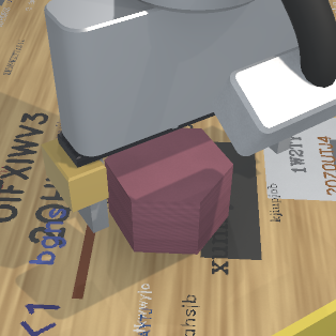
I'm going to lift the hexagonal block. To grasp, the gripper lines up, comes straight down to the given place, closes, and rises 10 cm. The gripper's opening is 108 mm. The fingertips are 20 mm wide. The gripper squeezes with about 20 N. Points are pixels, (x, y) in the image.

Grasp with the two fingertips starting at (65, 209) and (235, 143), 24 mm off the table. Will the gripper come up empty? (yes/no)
no
